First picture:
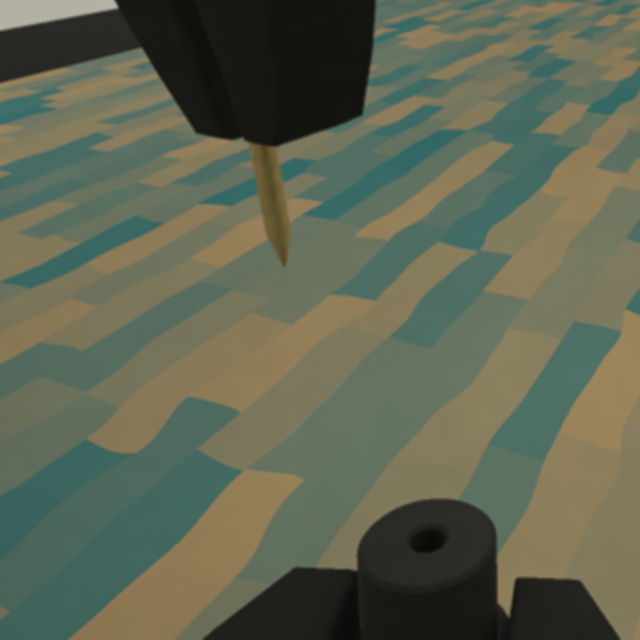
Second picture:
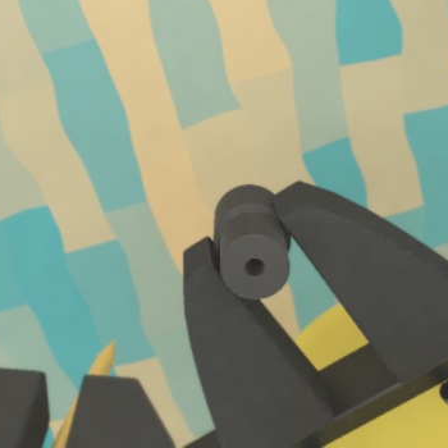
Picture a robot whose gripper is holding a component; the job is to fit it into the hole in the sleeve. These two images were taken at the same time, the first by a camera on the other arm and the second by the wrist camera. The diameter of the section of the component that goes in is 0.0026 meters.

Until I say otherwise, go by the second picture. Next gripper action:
Tilt the component's tail end 8 degrees right and 3 degrees toward the camera, pivoting on its tip. Shift the component 22 mm right and 2 mm toward the camera. Then push it straight in.
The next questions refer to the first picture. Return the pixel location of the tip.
(284, 266)
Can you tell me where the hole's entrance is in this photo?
(428, 538)
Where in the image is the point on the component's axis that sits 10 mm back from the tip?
(268, 177)
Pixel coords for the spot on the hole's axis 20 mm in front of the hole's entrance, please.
(421, 343)
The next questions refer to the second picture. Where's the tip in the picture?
(114, 341)
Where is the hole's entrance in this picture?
(255, 268)
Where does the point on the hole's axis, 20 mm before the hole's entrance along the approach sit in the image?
(261, 332)
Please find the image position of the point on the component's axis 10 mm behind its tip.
(90, 389)
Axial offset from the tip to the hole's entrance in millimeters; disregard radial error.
23 mm
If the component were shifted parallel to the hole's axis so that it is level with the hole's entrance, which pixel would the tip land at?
(137, 265)
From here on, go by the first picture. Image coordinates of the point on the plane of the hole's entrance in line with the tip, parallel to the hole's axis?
(297, 459)
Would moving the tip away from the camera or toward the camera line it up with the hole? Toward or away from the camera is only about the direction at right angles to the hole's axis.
Toward
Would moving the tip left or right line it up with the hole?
Right
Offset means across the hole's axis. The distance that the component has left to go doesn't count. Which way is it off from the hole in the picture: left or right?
Left
